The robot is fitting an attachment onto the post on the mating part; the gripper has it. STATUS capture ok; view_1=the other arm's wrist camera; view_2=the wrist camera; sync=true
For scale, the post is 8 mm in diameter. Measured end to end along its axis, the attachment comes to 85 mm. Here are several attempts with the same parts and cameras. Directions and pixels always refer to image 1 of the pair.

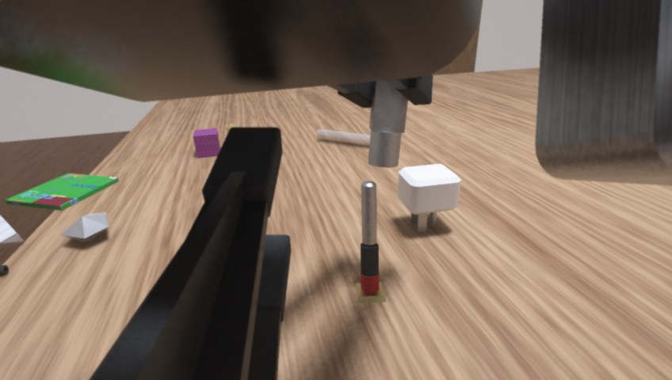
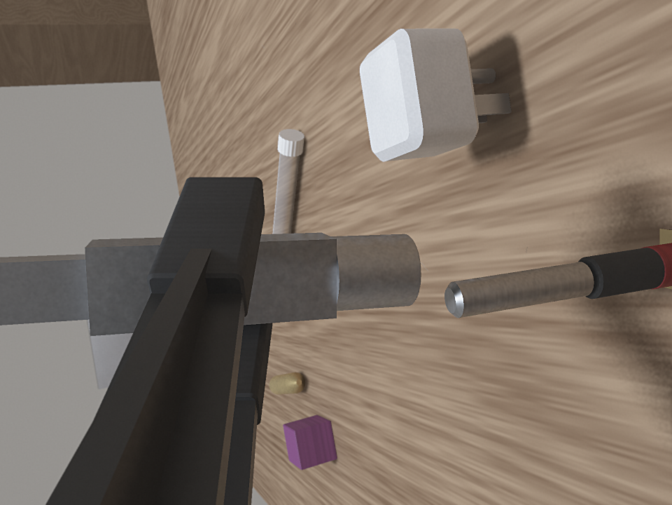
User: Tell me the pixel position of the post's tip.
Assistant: (368, 182)
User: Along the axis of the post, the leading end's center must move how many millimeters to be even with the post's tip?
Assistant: 9 mm

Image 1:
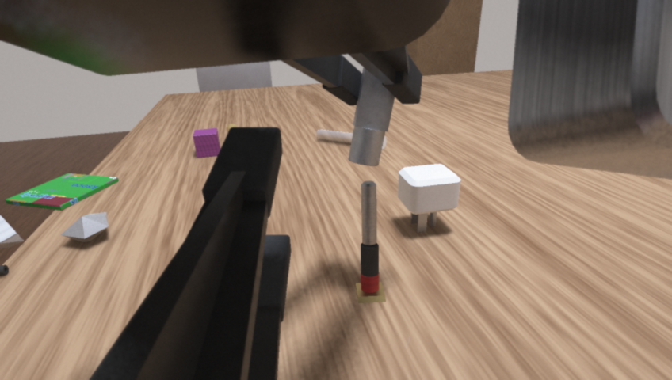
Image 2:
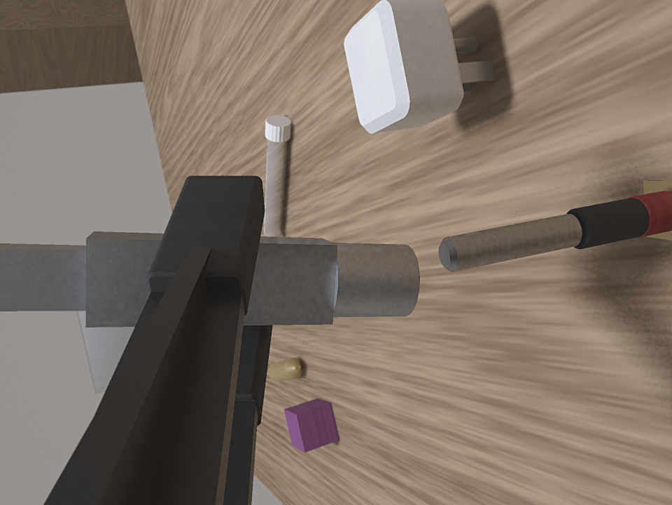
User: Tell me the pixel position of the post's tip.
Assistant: (368, 182)
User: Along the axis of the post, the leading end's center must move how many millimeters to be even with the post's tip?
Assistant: 11 mm

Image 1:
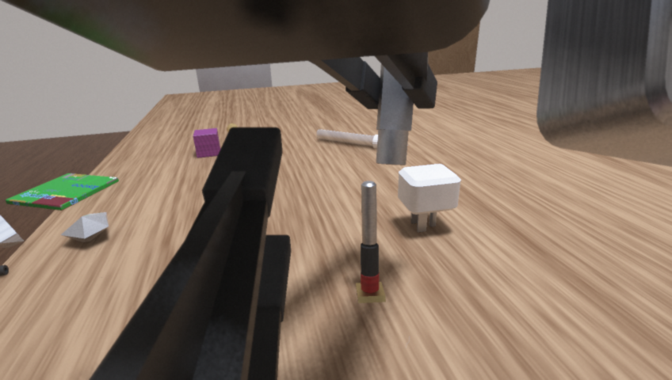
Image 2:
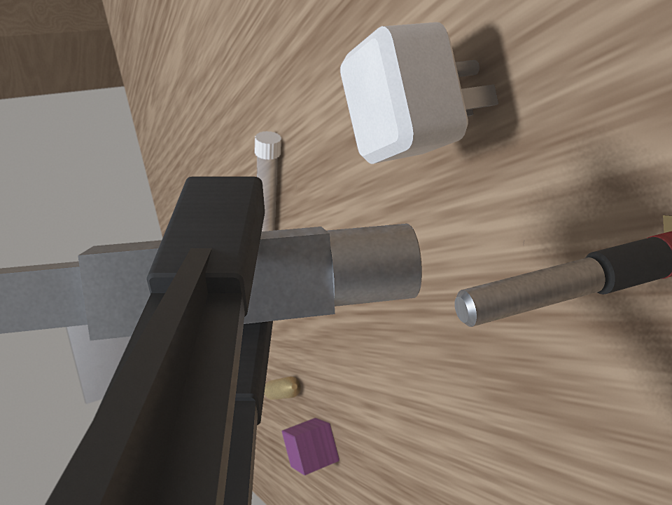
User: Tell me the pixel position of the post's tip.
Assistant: (368, 182)
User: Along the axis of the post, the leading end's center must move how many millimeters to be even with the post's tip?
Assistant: 8 mm
